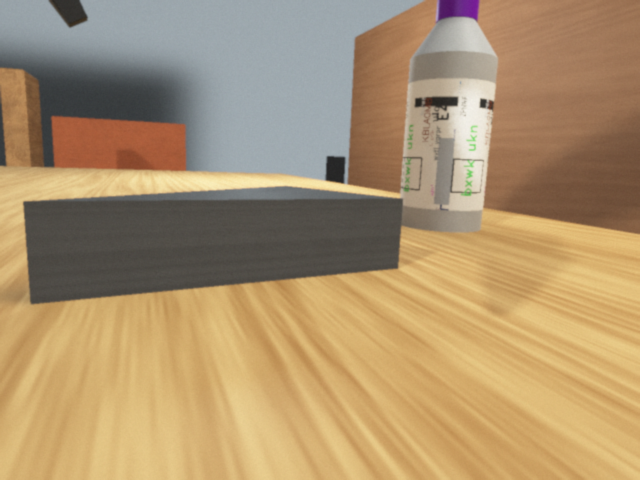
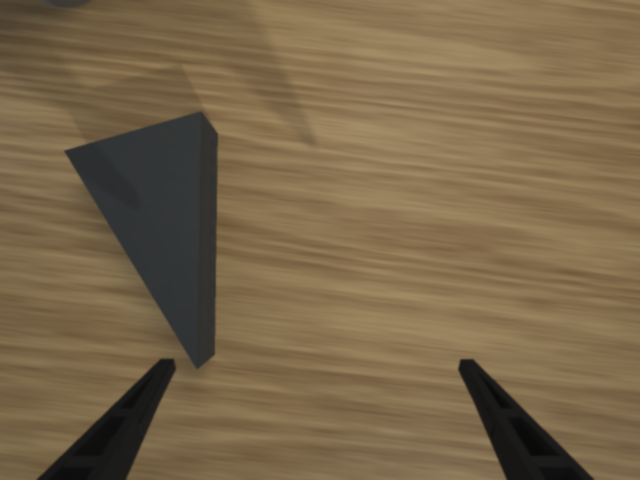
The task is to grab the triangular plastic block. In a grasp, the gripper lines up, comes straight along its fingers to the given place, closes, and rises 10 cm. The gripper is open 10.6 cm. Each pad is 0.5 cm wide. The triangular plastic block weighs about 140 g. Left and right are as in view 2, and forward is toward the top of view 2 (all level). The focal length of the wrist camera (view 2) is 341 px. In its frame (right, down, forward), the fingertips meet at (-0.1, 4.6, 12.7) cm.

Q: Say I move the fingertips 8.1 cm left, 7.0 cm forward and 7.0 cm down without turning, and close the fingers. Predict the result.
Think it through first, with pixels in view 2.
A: Open fingertips: (91, 209) and (269, 210)
Their height above the table: 1.0 cm
Way in: clear.
The fingers overlap it by 2.5 cm from their tips.
Width at the pads: 5.4 cm
Once gripped, the pads press on it about 15° from head-on.
Weight: about 140 g
Center of mass: (166, 212)
The pads can hold that.
Answer: It's held firmly, and lifts cleanly.

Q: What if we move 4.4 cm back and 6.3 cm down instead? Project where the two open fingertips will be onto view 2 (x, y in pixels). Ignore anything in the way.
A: (220, 415) and (414, 415)

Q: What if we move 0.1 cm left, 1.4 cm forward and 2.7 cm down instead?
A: (198, 314) and (430, 315)

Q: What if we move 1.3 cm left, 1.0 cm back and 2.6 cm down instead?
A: (168, 371) and (405, 371)

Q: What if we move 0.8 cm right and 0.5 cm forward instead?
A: (197, 349) and (479, 350)
